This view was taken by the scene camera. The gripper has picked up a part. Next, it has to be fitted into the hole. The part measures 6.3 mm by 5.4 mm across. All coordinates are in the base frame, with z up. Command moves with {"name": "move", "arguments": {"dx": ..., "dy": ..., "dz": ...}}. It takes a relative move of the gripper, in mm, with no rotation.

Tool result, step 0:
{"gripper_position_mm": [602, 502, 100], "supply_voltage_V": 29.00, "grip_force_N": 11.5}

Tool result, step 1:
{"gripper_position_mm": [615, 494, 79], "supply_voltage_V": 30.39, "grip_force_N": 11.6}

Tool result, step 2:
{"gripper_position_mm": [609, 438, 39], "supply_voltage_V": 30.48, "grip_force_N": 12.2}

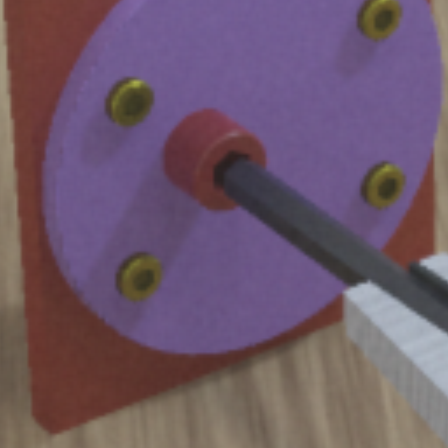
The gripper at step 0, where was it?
[602, 502, 100]
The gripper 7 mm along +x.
{"name": "move", "arguments": {"dx": 7, "dy": 0, "dz": 0}}
